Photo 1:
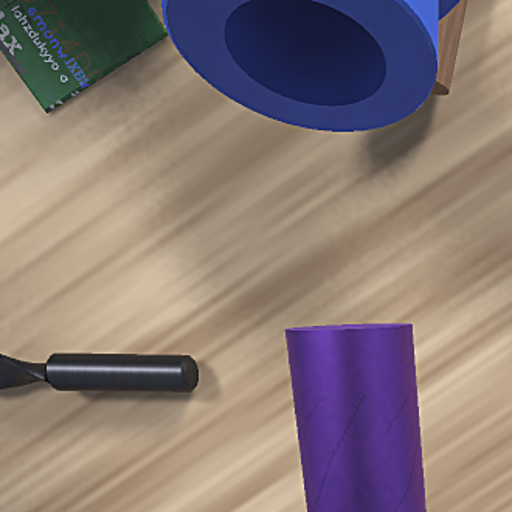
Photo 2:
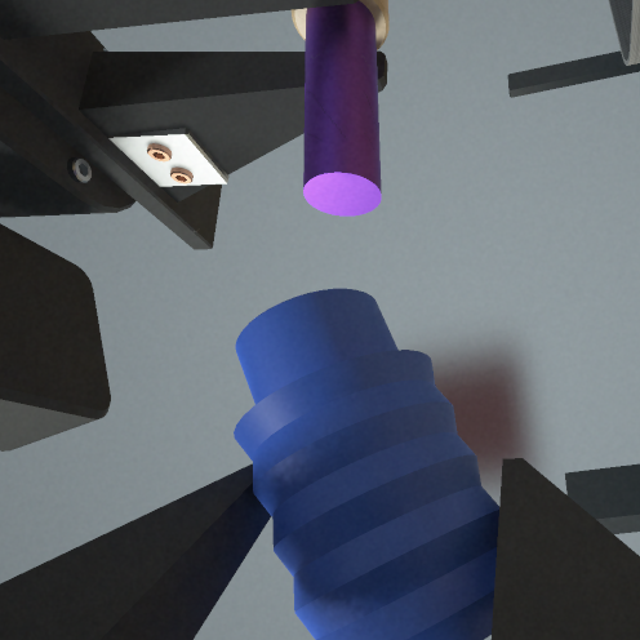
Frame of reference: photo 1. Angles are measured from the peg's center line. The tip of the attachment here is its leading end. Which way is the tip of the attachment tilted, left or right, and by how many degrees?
Left, 7 degrees
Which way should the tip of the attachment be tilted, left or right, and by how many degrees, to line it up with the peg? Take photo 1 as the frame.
Right, 7 degrees
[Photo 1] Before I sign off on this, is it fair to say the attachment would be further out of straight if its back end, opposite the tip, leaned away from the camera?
Yes
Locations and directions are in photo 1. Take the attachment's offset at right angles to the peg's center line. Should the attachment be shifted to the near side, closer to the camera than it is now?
No
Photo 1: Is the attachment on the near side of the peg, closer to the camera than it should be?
Yes
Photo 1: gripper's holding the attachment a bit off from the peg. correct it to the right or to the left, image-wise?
to the right
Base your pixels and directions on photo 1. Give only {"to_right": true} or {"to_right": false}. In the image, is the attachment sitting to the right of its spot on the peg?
{"to_right": false}
